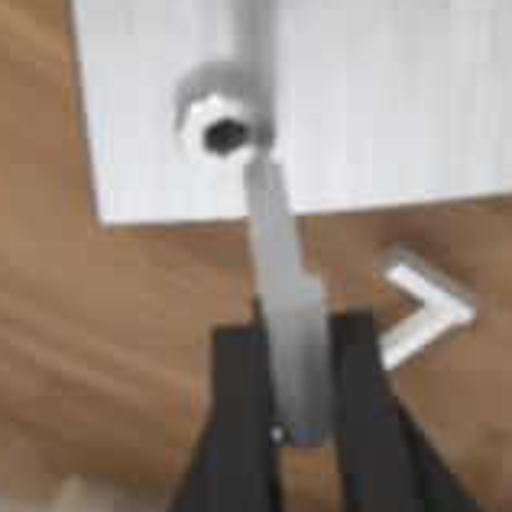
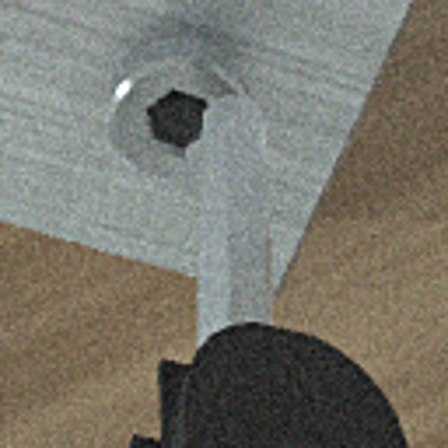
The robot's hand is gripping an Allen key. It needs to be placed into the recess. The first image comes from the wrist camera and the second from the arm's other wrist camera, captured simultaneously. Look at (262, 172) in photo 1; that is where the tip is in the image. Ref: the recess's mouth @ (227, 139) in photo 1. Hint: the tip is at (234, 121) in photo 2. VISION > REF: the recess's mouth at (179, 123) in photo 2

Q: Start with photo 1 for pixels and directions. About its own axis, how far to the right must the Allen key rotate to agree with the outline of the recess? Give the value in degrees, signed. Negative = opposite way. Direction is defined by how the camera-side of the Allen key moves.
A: 2
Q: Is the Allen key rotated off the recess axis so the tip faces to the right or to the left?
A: Left
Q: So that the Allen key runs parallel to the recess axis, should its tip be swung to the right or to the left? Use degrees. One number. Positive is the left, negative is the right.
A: -2
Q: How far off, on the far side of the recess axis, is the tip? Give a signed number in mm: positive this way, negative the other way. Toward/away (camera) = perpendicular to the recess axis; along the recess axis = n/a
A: 3
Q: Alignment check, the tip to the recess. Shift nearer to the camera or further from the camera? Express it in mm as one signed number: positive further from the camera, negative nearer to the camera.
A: -3
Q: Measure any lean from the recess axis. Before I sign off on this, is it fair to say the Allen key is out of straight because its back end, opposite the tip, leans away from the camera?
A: No
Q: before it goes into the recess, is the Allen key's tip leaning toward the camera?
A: no
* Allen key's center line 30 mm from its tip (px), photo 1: (296, 369)
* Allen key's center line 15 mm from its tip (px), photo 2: (235, 278)
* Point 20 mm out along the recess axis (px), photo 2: (200, 357)
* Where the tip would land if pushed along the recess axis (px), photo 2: (231, 96)
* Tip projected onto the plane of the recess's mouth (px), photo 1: (260, 157)
